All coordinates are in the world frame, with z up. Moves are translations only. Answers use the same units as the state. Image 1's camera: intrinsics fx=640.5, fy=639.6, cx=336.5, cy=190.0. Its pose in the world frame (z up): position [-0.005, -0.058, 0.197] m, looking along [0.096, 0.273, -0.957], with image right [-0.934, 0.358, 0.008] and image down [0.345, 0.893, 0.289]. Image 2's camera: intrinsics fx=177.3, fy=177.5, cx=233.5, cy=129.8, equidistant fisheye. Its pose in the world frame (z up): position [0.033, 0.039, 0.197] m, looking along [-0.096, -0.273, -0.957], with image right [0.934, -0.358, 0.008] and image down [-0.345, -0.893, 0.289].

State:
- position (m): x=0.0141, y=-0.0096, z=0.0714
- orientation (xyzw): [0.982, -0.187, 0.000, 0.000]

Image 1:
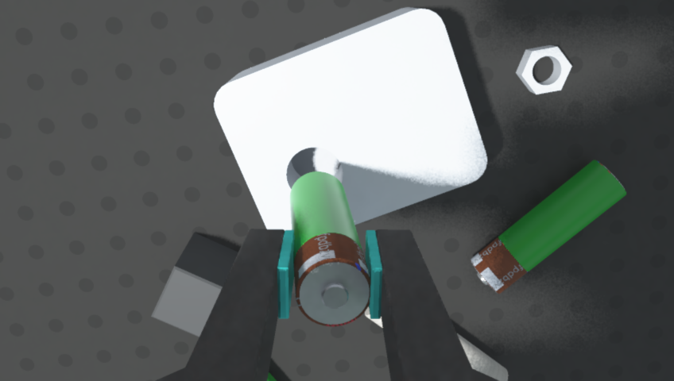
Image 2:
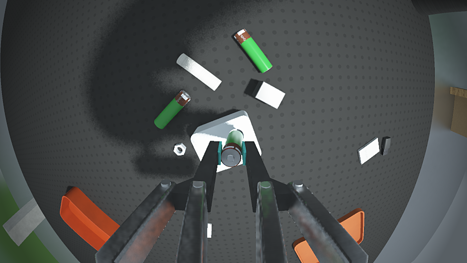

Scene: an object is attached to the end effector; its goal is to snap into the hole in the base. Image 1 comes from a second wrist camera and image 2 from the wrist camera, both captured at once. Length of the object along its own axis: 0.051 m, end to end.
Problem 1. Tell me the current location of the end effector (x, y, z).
x=0.0141, y=-0.0096, z=0.0714
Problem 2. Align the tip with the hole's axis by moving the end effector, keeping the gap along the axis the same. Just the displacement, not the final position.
x=0.0000, y=-0.0030, z=0.0000
